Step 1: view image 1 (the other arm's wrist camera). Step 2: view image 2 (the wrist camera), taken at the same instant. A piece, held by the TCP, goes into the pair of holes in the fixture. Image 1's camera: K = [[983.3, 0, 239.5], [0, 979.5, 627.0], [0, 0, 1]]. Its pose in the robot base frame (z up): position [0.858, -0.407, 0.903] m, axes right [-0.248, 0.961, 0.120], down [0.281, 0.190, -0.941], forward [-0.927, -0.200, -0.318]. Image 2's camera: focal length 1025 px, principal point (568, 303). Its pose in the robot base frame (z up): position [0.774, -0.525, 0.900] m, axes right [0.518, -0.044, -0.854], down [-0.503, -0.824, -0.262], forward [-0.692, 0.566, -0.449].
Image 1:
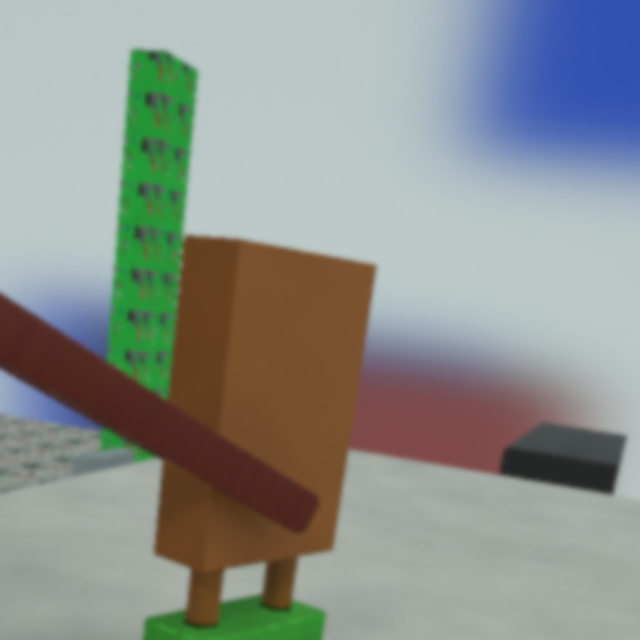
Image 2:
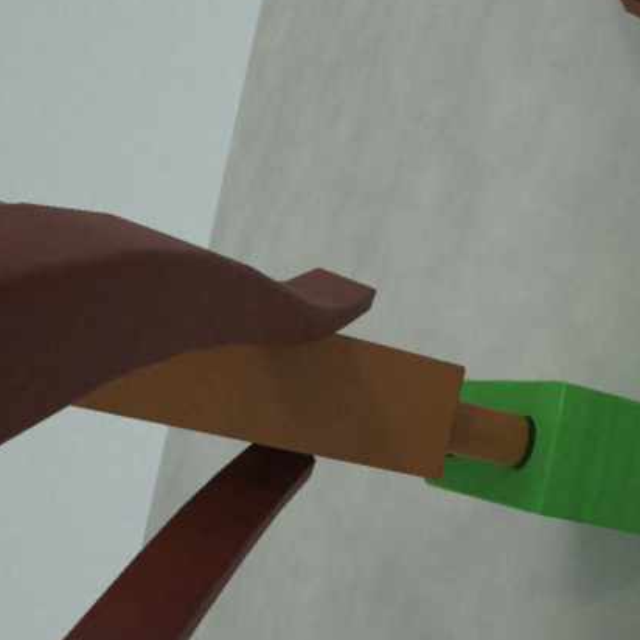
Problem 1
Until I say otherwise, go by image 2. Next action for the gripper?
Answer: It's lined up and straight, so guide it straight in.
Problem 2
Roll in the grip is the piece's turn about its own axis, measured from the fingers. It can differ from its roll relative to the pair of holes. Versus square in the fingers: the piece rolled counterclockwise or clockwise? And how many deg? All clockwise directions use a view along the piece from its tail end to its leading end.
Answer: Counterclockwise, 20.5°
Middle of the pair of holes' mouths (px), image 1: (239, 614)
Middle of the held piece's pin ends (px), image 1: (240, 612)
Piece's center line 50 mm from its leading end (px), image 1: (268, 390)
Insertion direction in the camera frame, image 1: [-0.12, 0.94, 0.32]
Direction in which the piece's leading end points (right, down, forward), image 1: [-0.12, 0.94, 0.32]
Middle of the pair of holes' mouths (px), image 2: (485, 437)
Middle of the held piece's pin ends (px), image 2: (483, 436)
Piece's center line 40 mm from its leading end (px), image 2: (219, 376)
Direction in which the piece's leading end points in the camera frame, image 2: [0.85, 0.26, 0.45]
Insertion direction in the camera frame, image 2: [0.85, 0.26, 0.45]
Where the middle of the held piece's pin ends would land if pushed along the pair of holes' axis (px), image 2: (485, 437)
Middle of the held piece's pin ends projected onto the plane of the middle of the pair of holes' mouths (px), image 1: (240, 614)
